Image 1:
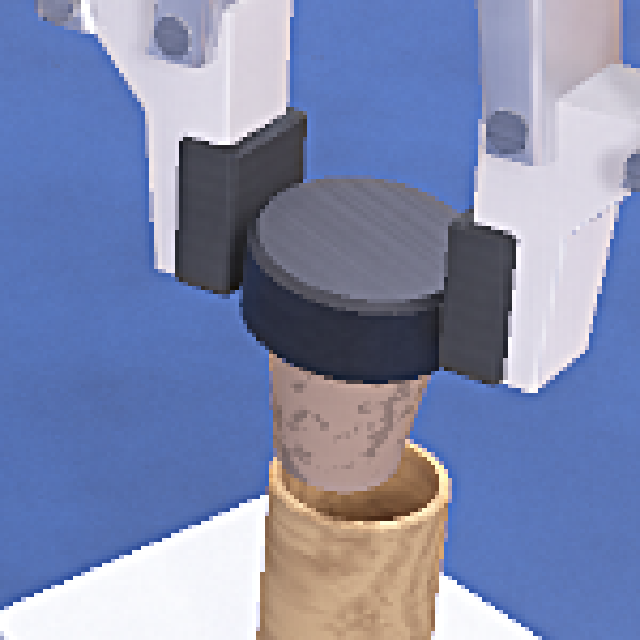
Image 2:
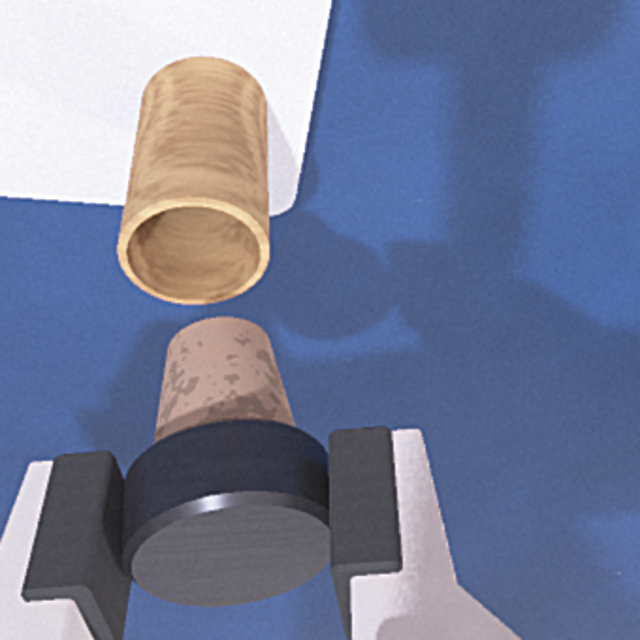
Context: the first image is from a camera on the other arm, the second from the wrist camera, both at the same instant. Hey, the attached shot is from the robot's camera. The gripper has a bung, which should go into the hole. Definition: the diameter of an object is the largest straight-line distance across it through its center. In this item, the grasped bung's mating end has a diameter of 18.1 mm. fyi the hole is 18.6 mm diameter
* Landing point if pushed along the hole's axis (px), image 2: [220, 299]
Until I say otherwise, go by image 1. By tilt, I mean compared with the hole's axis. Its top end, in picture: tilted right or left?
right
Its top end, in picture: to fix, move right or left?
left
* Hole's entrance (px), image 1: [359, 476]
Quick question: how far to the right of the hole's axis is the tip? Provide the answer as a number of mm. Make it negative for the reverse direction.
-2.8
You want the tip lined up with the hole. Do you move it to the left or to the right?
Right
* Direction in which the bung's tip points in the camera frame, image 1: [-0.09, 0.81, 0.59]
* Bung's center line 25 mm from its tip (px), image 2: [232, 525]
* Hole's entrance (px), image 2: [193, 255]
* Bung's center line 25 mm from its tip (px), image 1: [363, 267]
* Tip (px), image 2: [219, 349]
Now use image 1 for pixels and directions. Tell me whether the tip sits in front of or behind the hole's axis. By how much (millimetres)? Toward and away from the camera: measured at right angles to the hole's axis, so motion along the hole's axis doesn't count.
In front, 9.4 mm
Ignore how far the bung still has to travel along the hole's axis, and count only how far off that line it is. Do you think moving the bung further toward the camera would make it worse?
Yes
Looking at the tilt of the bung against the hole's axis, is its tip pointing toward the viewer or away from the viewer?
Away
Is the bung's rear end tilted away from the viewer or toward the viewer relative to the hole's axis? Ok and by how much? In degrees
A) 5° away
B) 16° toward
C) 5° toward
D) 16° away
C
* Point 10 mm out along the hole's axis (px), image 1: [366, 402]
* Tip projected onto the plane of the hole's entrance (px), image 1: [330, 519]
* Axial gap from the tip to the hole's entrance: 9.0 mm
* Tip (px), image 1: [336, 452]
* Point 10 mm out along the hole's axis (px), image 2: [189, 310]
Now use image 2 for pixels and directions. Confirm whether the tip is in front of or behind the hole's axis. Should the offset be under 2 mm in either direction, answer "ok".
Behind
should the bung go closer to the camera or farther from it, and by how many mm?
closer to the camera, 8.9 mm
